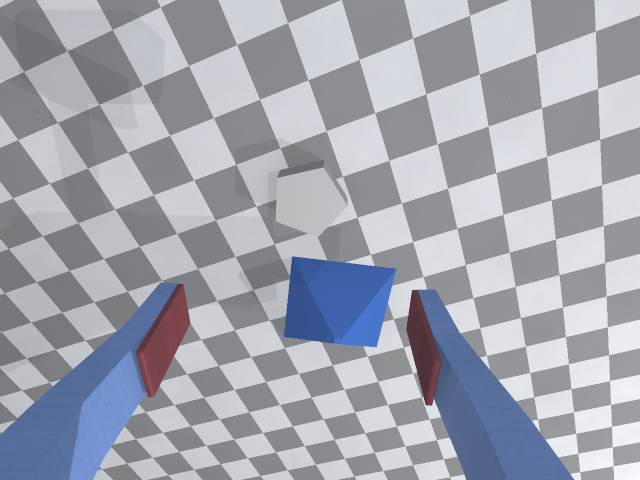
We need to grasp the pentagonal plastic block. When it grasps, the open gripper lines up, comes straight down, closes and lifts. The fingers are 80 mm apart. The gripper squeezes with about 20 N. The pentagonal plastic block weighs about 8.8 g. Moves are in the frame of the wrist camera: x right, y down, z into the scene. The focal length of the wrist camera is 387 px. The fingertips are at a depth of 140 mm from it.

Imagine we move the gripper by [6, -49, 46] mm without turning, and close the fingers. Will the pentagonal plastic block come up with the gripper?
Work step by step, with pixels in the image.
Open fingertips: [231, 185] and [398, 188]
Their height above the table: 4 mm
Way in: clear.
The fingers overlap it by 8 mm from their tips.
Width at the pads: 33 mm
Once gripped, the pads press on it head-on.
Weight: about 8.8 g
Center of mass: [309, 198], 5 mm horizontally from the middle of where it's gripped
The pads can hold that.
Answer: Yes.
